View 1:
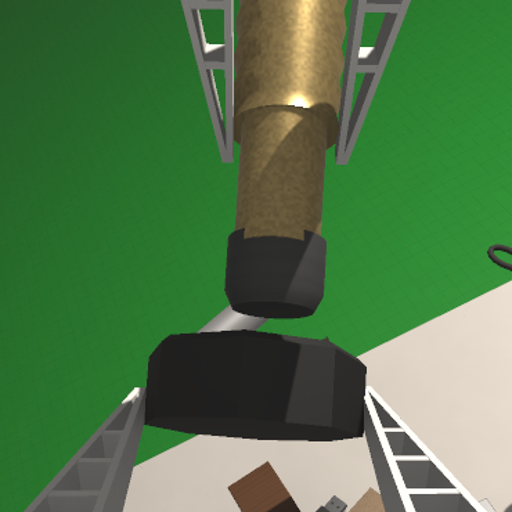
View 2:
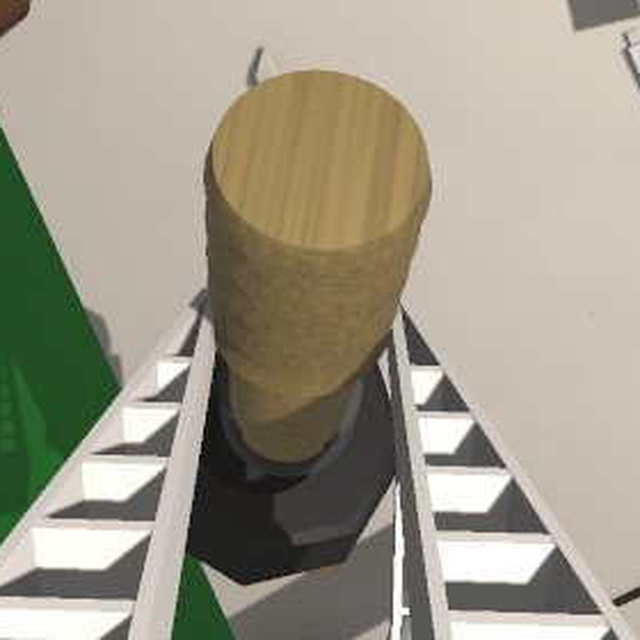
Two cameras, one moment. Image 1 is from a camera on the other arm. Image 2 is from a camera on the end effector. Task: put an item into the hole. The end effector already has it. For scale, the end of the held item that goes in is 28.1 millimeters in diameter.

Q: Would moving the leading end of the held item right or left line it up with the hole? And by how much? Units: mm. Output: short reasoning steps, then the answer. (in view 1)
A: Leading end at (272,310), hole at (251,351)
Gap along the axis ≈ 11.7 mm
Pushed straight in, it lands at (270,351)
Its miss has a component of 18.7 px right
Scale that way ≈ 3.54 px/mm
Offset = 18.7 / 3.54 = 5.3 mm
Final answer: left, 5.3 mm
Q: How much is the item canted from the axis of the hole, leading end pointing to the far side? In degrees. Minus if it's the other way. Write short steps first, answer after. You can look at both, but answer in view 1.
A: Leading end at (272,310)
50 mm back along its center line: (283,137)
If it were straight, that would be at (283,143)
The difference has a component of 6.3 px to the near side
At about 1.82 px/mm, that's 6.3 / 1.82 = 3.5 mm
Its back end leans asin(3.5 / 50) = 4° that way, so its leading end points to the far side
Final answer: 4
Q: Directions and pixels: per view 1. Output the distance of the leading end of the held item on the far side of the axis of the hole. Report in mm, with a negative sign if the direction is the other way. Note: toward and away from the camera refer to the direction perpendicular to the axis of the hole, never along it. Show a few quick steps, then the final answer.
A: View 1: leading end at (272,310), hole at (251,351)
View 2: leading end at (286,421), hole at (260,435)
Let g be the gap along the axis, d the offset away from view 1's camera, and s the offset to the right in view 1
s ≈ 5.3 mm
In view 1 it looks 11.9 mm out along the axis: 0.98 g - 0.21 d = 11.9
In view 2 it looks 3.4 mm out along the axis: 0.42 g + 0.91 d + 0.01 s = 3.4
Solving: g = 11.8 mm, d = -1.8 mm
Final answer: -1.8
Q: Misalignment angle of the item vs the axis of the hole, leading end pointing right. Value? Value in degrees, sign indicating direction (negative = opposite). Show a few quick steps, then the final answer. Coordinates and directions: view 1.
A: Leading end at (272,310)
50 mm back along its center line: (283,137)
If it were straight, that would be at (283,143)
The difference has a component of 0.2 px left
At about 3.46 px/mm, that's 0.2 / 3.46 = 0.1 mm
Its back end leans asin(0.1 / 50) = 0° that way
Final answer: 0
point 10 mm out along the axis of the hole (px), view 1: (253,317)
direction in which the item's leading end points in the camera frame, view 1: [-0.06, 1.00, -0.05]
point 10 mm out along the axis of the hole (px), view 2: (262,415)
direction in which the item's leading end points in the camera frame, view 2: [-0.07, 0.45, 0.89]
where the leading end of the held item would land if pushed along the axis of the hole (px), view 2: (284,443)
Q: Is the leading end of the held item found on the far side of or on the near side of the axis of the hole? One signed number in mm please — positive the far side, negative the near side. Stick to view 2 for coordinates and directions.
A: -1.6
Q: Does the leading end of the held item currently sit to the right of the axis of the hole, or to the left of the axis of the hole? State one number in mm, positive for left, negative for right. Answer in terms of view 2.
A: -5.3
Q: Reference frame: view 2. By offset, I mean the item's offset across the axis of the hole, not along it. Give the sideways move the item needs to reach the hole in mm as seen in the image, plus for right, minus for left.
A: -5.3 mm
